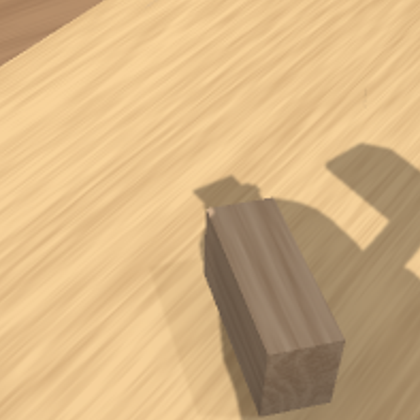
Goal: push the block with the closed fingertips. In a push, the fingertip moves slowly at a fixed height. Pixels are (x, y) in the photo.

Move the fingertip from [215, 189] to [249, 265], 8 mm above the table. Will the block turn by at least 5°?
No
